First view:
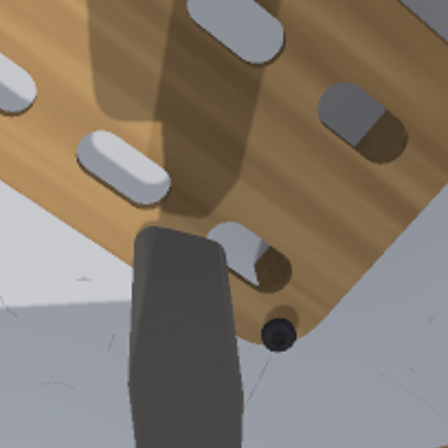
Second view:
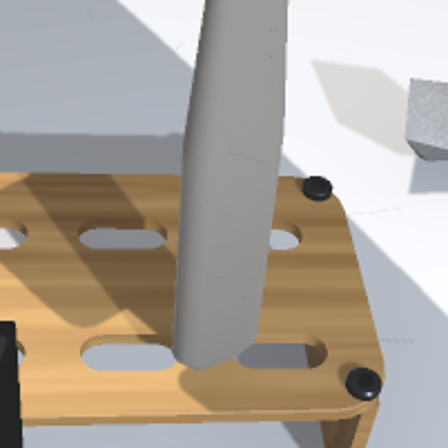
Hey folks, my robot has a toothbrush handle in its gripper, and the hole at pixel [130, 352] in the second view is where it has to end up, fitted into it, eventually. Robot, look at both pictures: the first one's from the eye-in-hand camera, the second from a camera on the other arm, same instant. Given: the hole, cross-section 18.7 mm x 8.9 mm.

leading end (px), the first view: (179, 242)
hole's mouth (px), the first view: (124, 171)
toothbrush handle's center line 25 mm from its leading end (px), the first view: (182, 303)
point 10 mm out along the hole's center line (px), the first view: (125, 192)
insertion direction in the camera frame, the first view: [-0.08, -0.54, 0.83]
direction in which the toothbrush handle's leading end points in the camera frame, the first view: [-0.04, -0.53, 0.85]
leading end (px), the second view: (213, 355)
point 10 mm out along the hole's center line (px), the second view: (132, 317)
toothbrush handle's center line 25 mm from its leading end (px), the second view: (222, 263)
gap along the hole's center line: 3 mm
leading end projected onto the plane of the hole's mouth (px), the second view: (211, 367)
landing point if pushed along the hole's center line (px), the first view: (178, 234)

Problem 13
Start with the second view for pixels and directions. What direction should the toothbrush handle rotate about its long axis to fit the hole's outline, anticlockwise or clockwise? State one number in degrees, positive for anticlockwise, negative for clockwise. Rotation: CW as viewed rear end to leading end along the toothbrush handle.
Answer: -23

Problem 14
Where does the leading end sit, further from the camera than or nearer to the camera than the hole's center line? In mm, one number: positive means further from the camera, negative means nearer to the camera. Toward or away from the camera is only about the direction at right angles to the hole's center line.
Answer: -1

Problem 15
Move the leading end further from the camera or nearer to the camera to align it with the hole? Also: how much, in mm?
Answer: 1 mm further

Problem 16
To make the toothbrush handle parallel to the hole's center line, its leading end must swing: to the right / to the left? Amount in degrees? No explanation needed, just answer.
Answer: 2° left

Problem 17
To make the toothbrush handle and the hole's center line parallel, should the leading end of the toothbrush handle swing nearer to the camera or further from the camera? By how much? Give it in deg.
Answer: 1° nearer

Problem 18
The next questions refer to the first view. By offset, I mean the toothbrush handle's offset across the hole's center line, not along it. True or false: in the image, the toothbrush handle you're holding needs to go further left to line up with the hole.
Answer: True

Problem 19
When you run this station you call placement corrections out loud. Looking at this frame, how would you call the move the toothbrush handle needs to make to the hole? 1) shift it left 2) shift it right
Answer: 1
